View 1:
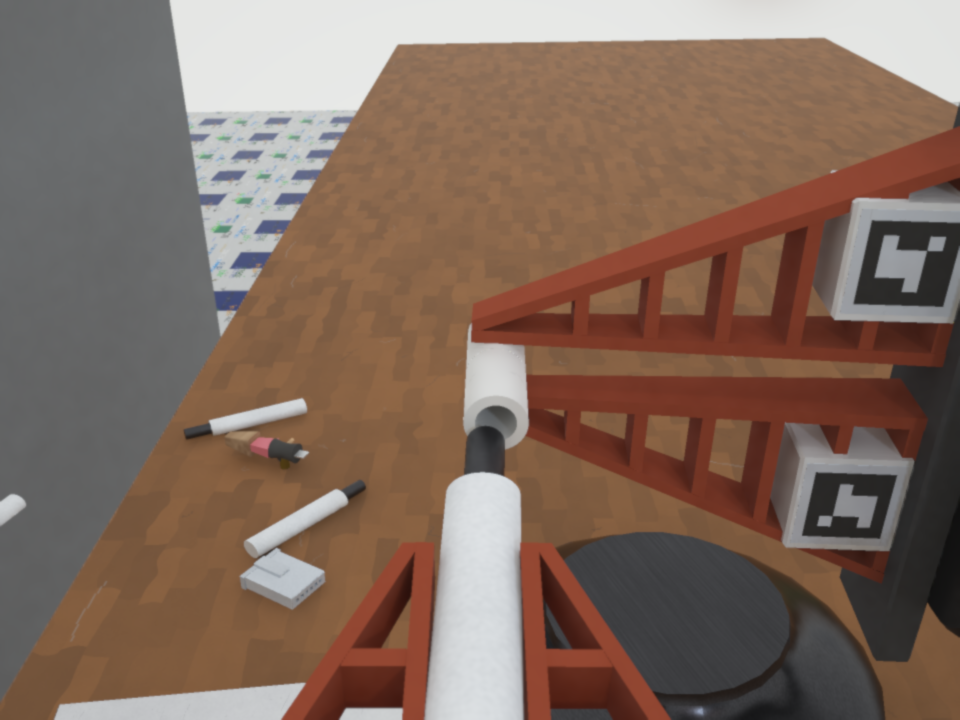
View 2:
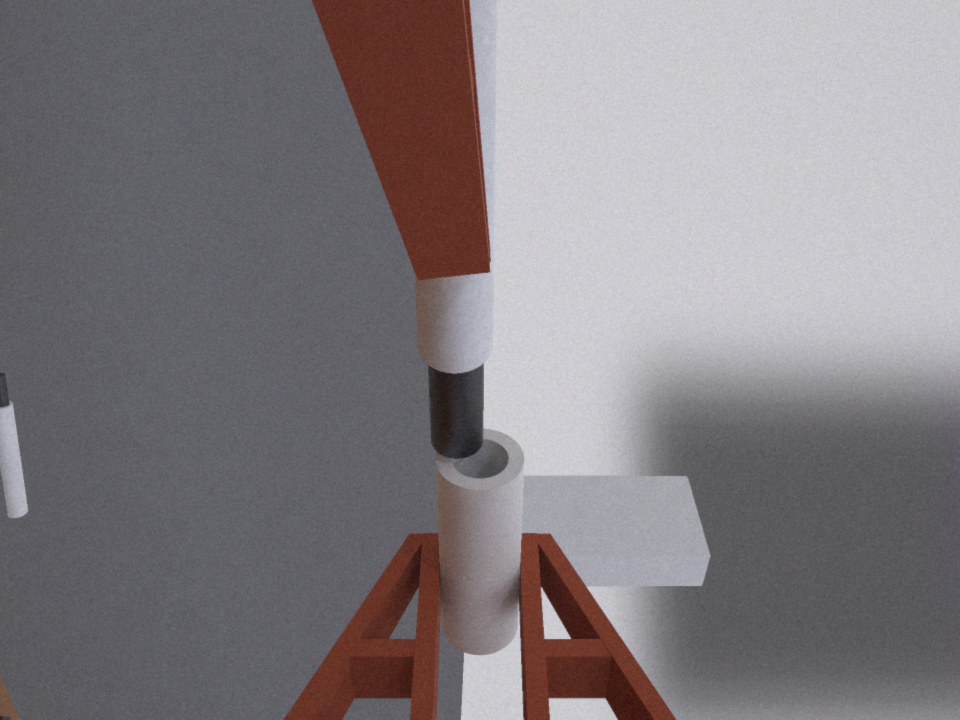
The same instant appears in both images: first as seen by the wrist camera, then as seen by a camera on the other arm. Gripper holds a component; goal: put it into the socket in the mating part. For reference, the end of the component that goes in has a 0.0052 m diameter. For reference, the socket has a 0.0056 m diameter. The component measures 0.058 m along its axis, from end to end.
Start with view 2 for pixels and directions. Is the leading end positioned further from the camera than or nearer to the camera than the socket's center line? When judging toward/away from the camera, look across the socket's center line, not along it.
further
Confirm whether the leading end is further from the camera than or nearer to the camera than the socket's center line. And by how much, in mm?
further, 1 mm
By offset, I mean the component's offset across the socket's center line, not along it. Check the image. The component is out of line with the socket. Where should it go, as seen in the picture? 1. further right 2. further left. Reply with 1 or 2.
1
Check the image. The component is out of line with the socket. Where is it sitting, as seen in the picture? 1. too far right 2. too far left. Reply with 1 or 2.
2
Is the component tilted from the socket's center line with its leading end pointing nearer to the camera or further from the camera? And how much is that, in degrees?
nearer, 1 deg
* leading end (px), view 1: [485, 441]
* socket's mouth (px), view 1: [496, 423]
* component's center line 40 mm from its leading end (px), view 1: [475, 668]
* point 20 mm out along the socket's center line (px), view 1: [496, 517]
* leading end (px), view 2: [457, 441]
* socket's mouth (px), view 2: [480, 458]
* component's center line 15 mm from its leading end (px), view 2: [455, 315]
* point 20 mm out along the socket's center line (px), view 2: [480, 287]
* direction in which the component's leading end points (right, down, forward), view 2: [0.00, 0.80, 0.60]
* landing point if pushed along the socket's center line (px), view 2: [457, 448]
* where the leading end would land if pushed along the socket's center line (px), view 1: [485, 437]
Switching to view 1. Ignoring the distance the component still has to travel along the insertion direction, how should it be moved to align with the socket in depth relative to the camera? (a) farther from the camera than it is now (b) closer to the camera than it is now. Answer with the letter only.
b
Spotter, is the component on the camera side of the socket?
No
